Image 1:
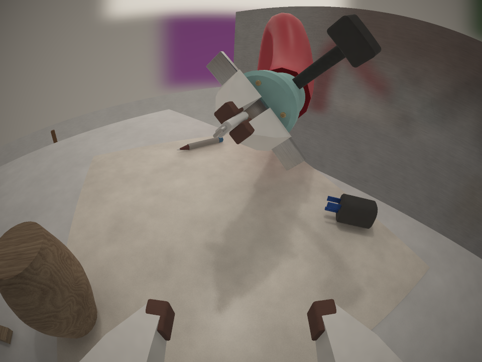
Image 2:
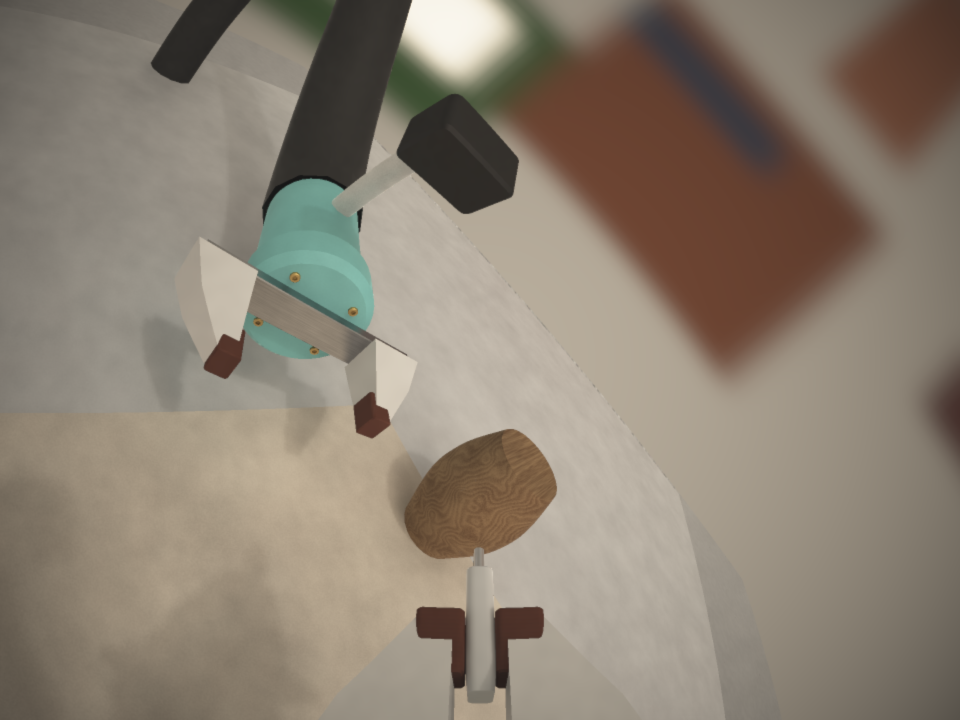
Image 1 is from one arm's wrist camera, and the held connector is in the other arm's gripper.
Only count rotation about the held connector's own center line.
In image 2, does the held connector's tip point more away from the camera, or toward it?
away
